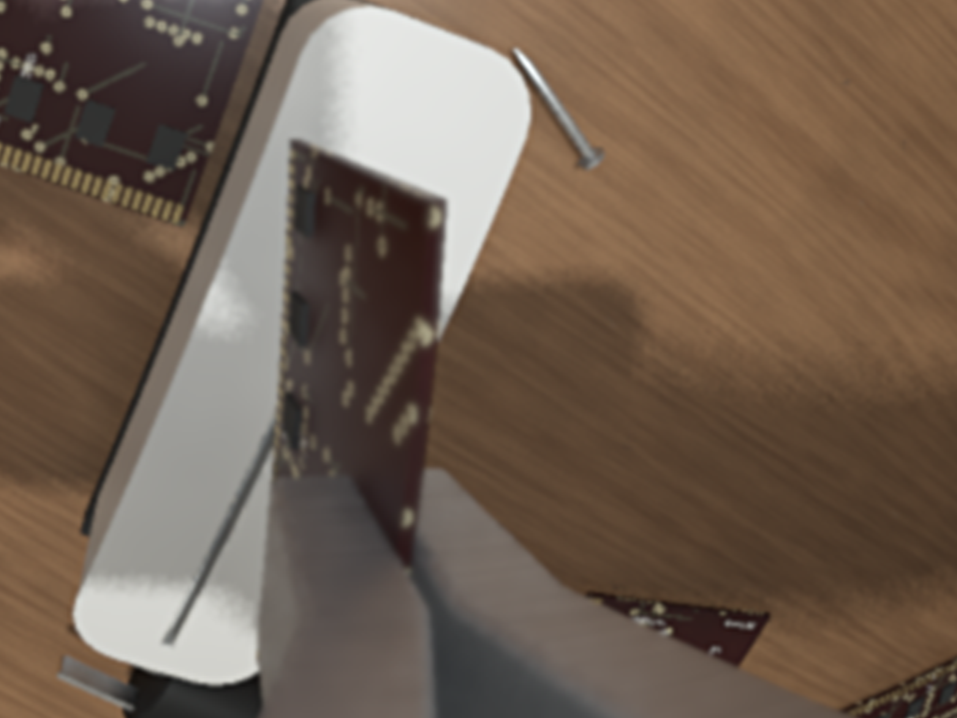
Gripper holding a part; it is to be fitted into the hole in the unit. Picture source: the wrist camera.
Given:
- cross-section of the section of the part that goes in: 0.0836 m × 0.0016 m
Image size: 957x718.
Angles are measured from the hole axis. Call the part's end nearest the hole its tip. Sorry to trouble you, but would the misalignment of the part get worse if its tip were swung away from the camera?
Yes

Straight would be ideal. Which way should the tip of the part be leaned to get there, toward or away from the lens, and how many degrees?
Toward the lens, 5°

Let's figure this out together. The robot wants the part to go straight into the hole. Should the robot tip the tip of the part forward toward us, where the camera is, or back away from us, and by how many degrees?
Forward toward us, 5 degrees.

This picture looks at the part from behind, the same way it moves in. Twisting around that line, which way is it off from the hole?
Counterclockwise.

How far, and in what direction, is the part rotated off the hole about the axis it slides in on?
18 degrees counterclockwise

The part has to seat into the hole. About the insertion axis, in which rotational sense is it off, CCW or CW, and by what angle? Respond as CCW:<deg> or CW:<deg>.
CCW:18

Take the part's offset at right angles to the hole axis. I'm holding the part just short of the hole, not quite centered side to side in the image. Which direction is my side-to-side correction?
Leftward.

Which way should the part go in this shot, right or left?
It should go left.

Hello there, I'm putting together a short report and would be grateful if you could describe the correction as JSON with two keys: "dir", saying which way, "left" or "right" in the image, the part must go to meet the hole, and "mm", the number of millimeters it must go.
{"dir": "left", "mm": 3.2}

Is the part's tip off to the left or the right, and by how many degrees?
The left, 7°

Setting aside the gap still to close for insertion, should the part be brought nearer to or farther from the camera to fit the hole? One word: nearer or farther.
farther

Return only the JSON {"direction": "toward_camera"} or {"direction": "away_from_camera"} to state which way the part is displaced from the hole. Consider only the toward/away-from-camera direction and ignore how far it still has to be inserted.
{"direction": "toward_camera"}
